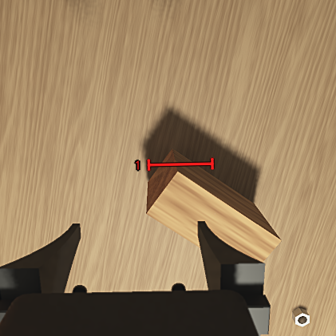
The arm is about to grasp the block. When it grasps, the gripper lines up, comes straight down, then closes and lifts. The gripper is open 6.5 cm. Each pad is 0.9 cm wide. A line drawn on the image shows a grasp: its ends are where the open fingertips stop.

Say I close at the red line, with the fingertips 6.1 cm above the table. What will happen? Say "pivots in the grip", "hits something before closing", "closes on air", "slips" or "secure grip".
slips
